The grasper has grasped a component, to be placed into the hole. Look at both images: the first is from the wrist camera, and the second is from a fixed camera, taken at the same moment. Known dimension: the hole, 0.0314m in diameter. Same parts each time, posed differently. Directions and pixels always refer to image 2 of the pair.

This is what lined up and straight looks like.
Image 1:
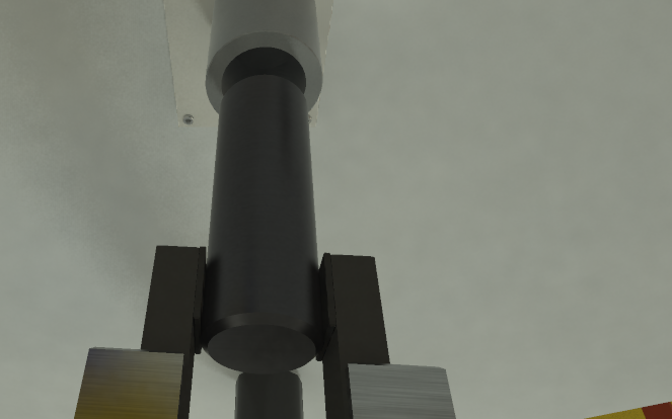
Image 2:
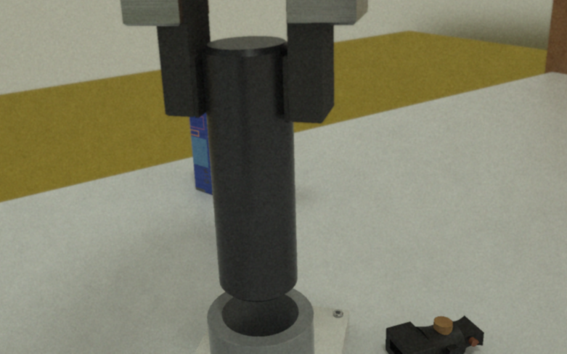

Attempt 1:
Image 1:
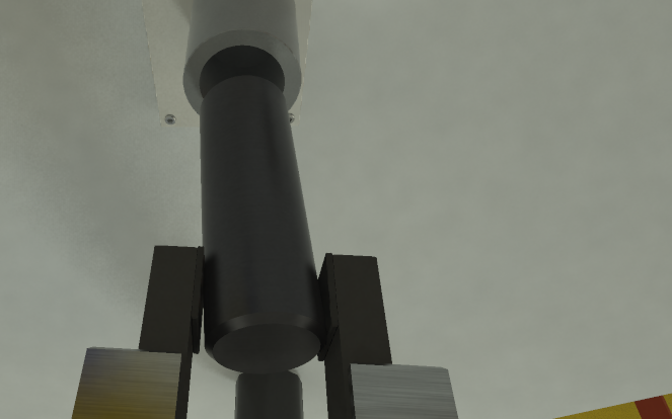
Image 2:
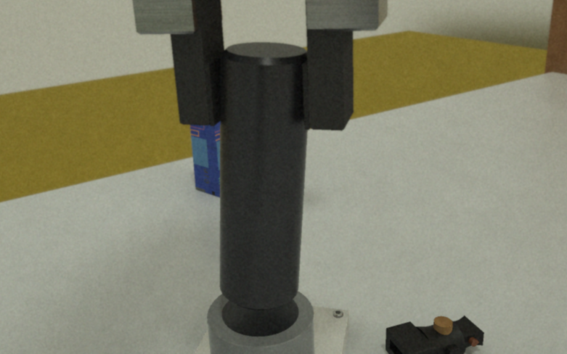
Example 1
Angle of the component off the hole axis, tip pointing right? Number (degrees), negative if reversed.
-4
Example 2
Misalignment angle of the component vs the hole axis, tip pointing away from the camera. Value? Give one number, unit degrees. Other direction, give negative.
1
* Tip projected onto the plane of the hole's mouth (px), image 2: (260, 315)

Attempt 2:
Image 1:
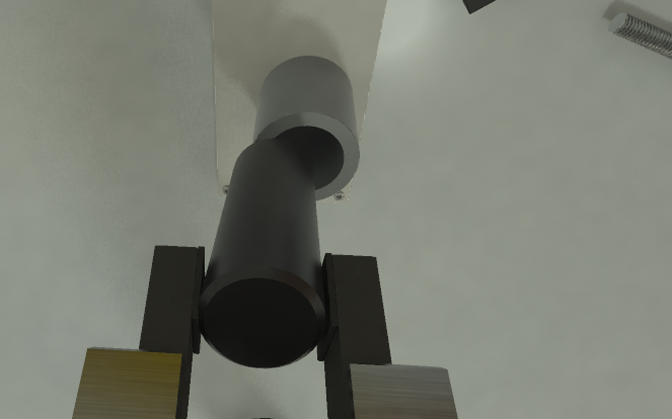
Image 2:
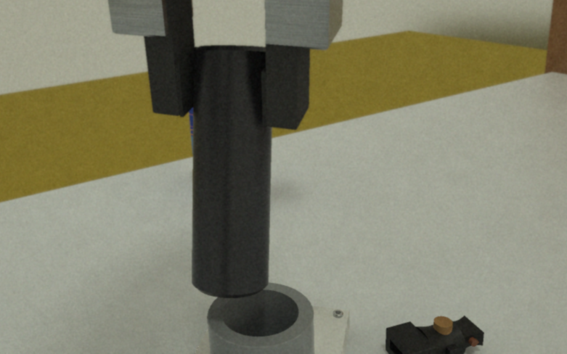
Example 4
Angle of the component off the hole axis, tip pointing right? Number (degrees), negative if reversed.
-4
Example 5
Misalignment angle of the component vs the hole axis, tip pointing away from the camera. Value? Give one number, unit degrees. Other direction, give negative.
-13
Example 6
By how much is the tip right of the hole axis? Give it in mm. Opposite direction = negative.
-11.5
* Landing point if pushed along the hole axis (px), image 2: (231, 308)

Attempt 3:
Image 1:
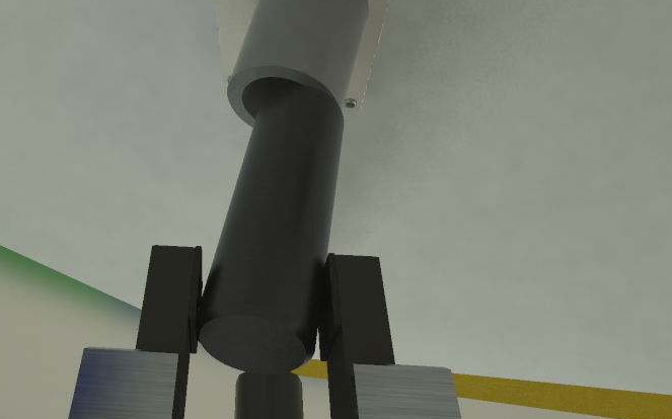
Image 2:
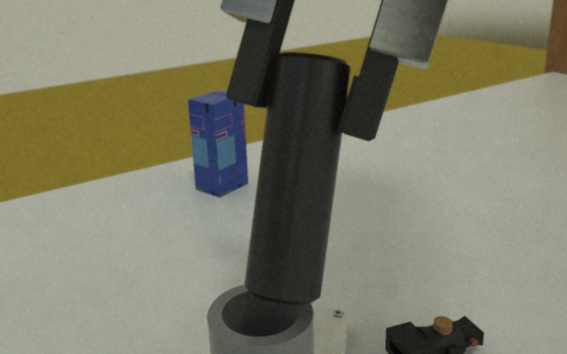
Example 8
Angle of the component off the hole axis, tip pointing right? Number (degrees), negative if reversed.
-10
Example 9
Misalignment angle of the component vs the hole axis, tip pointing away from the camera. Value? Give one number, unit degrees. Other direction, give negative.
-18
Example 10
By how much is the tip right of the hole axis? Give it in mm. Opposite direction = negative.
9.0
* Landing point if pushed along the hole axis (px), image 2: (282, 309)
